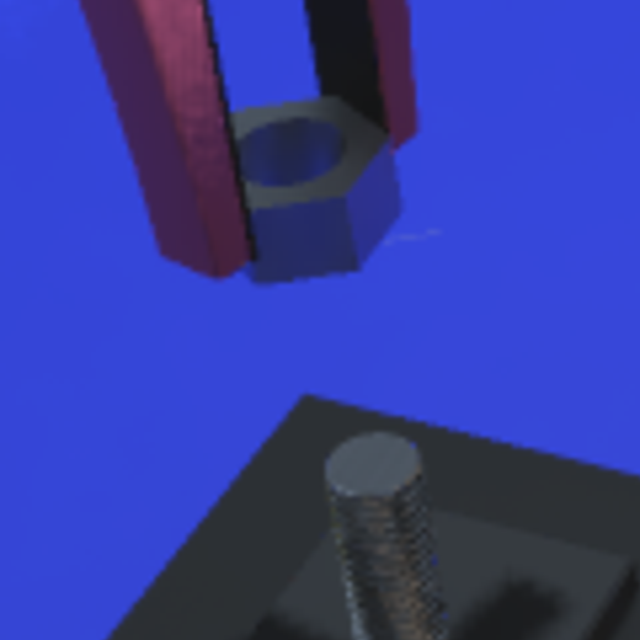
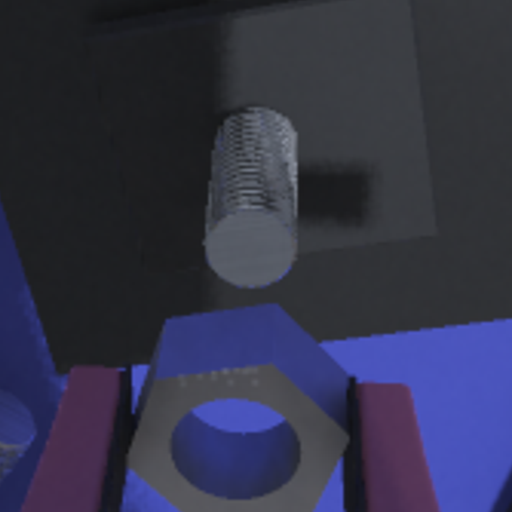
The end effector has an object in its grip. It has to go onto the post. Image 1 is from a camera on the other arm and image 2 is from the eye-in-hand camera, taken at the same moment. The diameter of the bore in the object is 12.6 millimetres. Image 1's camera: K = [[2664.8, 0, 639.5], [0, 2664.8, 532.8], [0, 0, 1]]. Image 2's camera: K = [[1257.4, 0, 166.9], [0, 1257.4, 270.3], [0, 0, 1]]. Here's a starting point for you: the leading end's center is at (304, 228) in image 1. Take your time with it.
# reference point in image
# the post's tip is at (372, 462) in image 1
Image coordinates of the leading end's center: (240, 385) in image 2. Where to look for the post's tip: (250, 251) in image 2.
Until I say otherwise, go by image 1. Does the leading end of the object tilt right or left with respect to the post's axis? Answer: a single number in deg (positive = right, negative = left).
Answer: 1
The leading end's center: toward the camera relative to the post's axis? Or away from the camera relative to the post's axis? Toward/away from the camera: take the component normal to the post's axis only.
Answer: away
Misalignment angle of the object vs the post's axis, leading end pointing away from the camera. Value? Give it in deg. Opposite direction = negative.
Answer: 1
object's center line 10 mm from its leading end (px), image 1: (288, 153)
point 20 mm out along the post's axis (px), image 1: (350, 329)
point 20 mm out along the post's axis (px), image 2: (246, 345)
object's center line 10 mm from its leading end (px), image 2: (235, 449)
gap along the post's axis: 32.7 mm
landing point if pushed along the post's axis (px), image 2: (248, 222)
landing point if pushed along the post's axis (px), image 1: (344, 452)
